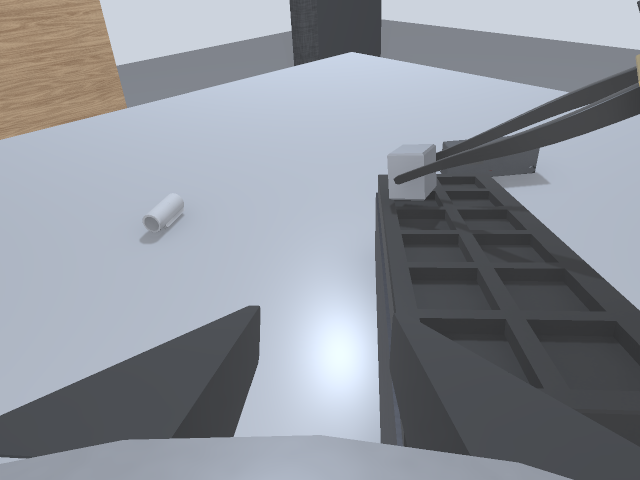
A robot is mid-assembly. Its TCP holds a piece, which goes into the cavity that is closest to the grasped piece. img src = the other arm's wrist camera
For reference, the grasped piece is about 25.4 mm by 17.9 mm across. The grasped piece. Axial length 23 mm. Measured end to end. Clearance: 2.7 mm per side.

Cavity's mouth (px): (416, 198)
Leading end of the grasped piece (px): (413, 193)
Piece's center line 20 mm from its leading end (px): (412, 154)
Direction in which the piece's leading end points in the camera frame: [0.09, 0.94, 0.34]
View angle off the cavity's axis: 75.3 degrees
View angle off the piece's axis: 74.9 degrees
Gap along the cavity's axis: 3.3 mm
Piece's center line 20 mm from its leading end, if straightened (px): (414, 154)
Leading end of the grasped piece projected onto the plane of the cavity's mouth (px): (413, 200)

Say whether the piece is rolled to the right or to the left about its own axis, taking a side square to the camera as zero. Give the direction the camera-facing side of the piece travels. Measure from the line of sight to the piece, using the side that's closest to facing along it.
Left

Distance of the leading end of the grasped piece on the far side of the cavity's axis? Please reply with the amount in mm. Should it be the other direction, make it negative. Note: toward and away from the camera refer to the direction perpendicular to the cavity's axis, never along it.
-3.1

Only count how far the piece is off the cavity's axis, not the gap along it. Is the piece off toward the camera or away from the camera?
toward the camera

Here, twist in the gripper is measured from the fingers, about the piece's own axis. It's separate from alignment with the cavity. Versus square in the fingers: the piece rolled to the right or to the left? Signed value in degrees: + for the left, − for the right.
-4.9

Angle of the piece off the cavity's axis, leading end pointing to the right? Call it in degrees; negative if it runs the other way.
3.7

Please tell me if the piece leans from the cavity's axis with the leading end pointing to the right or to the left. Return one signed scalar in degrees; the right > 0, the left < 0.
3.7

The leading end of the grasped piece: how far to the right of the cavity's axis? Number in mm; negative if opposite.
-1.6

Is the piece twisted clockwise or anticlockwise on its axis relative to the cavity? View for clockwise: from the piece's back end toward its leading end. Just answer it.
Clockwise

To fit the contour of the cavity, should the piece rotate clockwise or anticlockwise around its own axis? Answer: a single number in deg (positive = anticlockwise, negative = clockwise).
19.8
